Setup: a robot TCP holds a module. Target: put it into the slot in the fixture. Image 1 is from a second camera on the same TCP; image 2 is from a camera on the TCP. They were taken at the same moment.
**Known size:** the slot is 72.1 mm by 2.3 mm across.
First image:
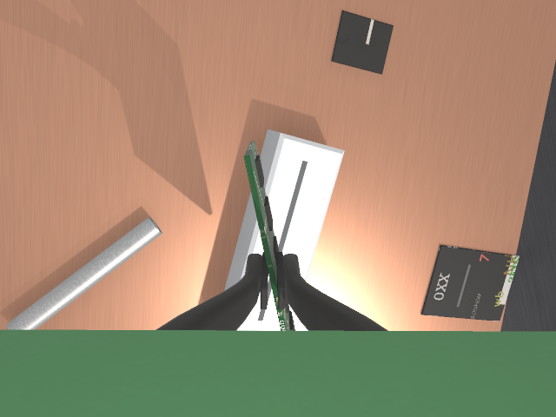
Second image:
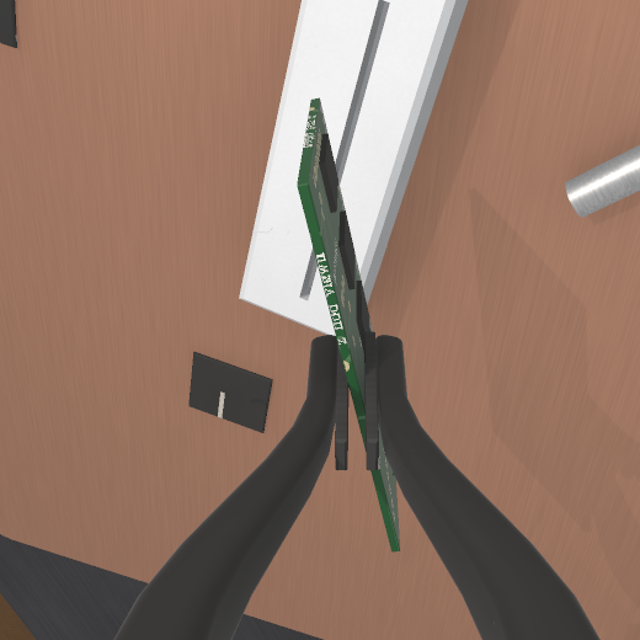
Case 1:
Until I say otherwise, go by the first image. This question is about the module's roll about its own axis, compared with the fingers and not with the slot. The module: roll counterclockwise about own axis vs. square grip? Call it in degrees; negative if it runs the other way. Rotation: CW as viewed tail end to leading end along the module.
12

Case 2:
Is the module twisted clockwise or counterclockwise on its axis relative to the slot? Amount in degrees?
counterclockwise, 27°

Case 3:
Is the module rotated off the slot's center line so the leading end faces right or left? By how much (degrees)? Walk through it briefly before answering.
Leading end at (273, 238)
30 mm back along its center line: (272, 267)
If it were straight, that would be at (301, 266)
The difference has a component of 27.6 px left
At about 3.14 px/mm, that's 27.6 / 3.14 = 8.8 mm
Its tail end leans asin(8.8 / 30) = 17° that way, so its leading end points right
So: right, 17°

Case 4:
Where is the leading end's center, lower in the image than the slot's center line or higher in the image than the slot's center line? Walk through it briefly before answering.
Leading end at (273, 238), slot at (282, 242)
Gap along the axis ≈ 28.0 mm
Pushed straight in, it lands at (253, 219)
Its miss has a component of 26.2 px toward the top of the picture
Scale that way ≈ 2.29 px/mm
Offset = 26.2 / 2.29 = 11.4 mm
So: higher
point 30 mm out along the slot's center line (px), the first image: (307, 266)
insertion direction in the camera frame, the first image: [-0.30, -0.23, 0.93]
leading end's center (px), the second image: (356, 277)
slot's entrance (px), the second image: (339, 168)
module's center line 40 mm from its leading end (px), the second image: (356, 396)
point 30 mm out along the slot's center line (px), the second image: (290, 220)
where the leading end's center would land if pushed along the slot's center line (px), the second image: (393, 222)
